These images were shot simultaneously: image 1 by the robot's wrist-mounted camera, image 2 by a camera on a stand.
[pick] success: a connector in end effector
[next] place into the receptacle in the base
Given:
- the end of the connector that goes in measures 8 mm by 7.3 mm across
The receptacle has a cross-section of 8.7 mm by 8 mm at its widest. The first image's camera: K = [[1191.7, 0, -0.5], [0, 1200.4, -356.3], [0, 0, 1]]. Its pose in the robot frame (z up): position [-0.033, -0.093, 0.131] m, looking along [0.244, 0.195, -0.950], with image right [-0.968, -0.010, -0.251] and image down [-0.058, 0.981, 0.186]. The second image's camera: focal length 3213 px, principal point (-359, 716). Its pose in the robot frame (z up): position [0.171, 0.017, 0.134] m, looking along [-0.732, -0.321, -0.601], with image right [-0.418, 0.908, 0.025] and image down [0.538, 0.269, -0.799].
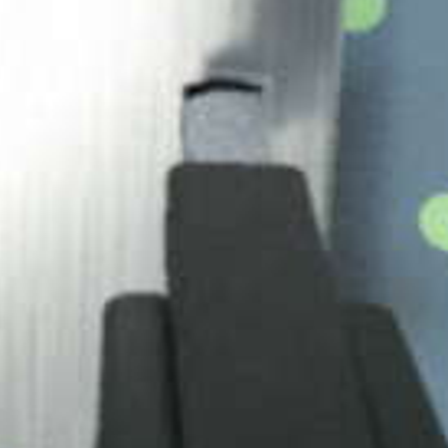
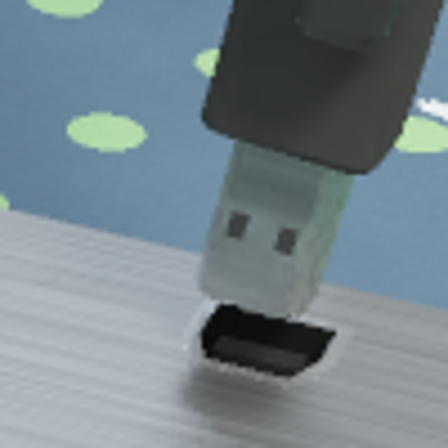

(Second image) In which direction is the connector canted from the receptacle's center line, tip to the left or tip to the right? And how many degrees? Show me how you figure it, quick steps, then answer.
Tip at (250, 295)
10 mm back along its center line: (291, 161)
If it were straight, that would be at (271, 166)
The difference has a component of 19.0 px to the right
At about 14.84 px/mm, that's 19.0 / 14.84 = 1.3 mm
Its back end leans asin(1.3 / 10) = 7° that way, so its tip points to the left
Answer: 7 deg left

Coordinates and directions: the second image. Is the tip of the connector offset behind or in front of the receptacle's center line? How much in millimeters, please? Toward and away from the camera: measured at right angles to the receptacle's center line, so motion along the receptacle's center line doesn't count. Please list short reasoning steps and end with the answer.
The second image: tip at (250, 295), receptacle at (262, 342)
The first image: tip at (218, 125), receptacle at (220, 118)
Let g be the gap along the axis, d the offset away from the second image's camera, and s the offset to the right in the second image
s ≈ -1.3 mm
In the second image it looks 3.2 mm out along the axis: 0.87 g + 0.49 d = 3.2
In the first image it looks 0.0 mm across the axis (right is positive): 0.96 d + 0.27 s = 0.0
Solving: g = 3.5 mm, d = 0.4 mm
Answer: 0.4 mm behind

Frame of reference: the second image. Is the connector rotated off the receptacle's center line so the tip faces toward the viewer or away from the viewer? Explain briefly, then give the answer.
If it were straight, the connector would be seen about 61° from end-on
It's seen about 71° from end-on
Its back end leans 71 - 61 = 10° away from the viewer, so its tip points toward the viewer
Answer: toward

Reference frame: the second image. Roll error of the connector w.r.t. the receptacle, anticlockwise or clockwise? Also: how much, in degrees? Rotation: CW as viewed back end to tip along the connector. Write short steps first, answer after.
Across its tip, its midline runs from (196, 277) to (305, 312)
Matched to the receptacle, that would run from (197, 277) to (305, 313)
So it's rolled about 1° anticlockwise
Answer: 1 deg anticlockwise

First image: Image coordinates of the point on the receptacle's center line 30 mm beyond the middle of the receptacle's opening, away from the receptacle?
(191, 335)

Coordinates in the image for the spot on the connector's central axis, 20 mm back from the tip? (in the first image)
(244, 288)

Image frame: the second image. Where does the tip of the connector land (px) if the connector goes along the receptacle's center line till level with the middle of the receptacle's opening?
(244, 338)

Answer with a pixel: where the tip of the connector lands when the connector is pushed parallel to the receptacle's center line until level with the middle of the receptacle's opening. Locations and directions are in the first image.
(221, 106)
